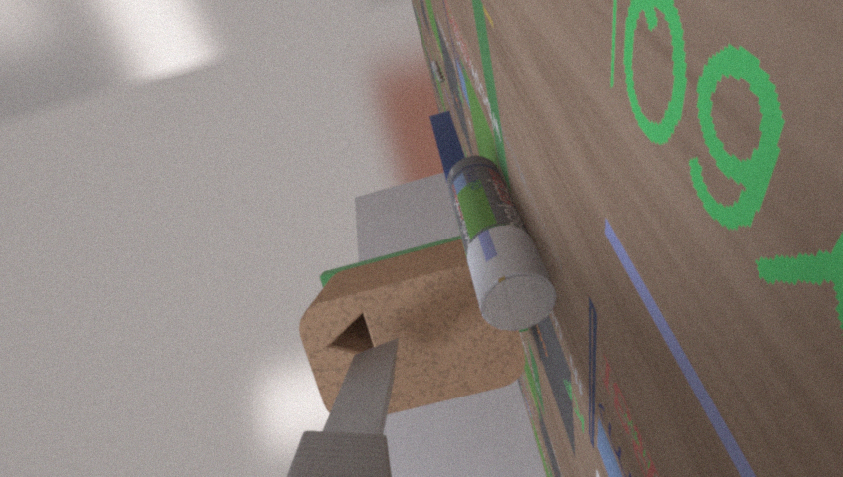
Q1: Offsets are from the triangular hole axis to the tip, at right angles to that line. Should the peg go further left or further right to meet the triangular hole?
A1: left

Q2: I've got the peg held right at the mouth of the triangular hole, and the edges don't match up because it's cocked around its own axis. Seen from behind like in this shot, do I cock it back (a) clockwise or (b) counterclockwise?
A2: b

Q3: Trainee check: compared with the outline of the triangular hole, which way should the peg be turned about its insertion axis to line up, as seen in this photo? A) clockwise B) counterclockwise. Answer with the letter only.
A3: B

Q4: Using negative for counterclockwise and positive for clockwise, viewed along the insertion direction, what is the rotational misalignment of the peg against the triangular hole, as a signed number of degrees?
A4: +22°
